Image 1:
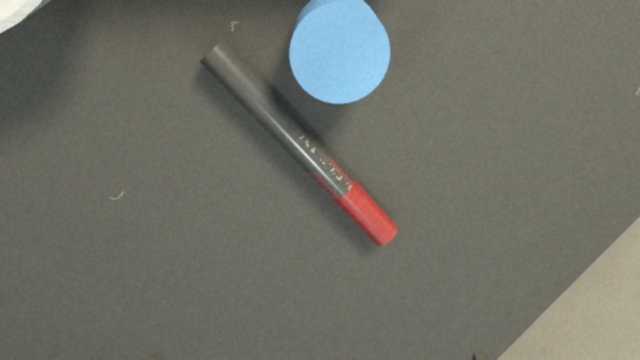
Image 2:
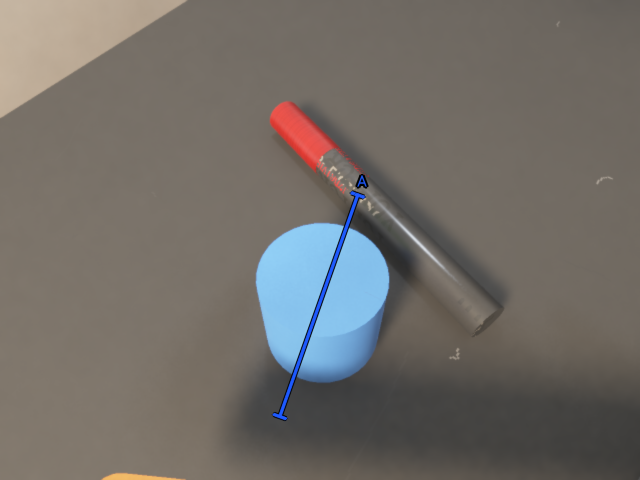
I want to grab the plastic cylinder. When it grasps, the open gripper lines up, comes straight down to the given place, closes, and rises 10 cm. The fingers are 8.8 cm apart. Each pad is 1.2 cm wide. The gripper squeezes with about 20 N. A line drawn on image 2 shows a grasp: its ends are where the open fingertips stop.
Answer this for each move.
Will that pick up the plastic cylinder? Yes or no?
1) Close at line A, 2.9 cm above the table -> Yes
